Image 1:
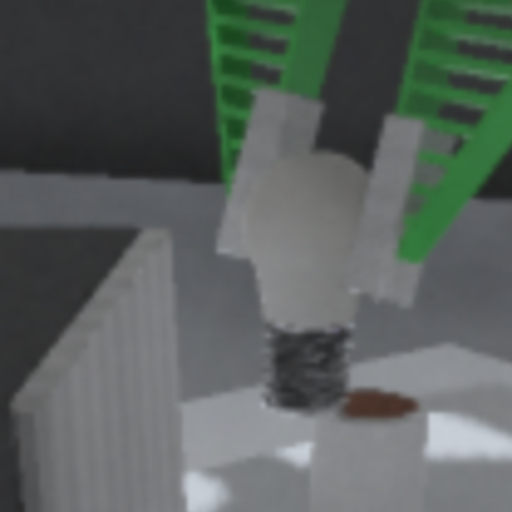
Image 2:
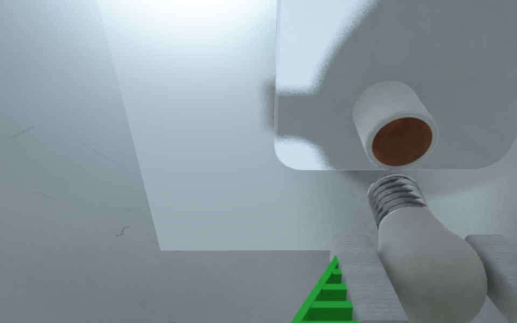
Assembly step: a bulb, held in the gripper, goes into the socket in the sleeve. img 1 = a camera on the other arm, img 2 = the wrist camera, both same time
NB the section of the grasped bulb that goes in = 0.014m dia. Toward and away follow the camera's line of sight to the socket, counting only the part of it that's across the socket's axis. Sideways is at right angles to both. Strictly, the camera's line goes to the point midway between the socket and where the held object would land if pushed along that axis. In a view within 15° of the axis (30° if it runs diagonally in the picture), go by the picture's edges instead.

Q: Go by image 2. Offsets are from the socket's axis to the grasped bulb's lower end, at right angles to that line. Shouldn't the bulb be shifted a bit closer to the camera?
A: Yes
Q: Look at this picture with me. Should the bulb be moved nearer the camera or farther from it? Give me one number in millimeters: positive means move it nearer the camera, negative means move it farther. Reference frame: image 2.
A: +12 mm
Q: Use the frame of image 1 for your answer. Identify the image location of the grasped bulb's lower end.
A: (304,404)
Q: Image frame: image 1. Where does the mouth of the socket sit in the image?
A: (372,404)
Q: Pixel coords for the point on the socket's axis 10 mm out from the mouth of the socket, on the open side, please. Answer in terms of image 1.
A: (375,344)
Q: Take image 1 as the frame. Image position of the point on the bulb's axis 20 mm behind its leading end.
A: (311,278)
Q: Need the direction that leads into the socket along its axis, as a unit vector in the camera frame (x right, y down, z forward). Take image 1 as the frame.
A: [-0.07, 1.00, 0.05]
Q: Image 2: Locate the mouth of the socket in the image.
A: (401,142)
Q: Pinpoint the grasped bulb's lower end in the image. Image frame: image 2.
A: (391,190)
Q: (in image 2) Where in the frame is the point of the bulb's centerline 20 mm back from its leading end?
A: (414,246)
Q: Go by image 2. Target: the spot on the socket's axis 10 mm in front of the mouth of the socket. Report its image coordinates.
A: (414,166)
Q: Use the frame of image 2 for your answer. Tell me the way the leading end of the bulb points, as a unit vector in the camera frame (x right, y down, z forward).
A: [0.00, -0.61, 0.79]
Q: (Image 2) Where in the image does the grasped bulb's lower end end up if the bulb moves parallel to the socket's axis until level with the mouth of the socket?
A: (389,184)
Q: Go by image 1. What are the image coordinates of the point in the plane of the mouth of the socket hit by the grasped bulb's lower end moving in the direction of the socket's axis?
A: (303,420)
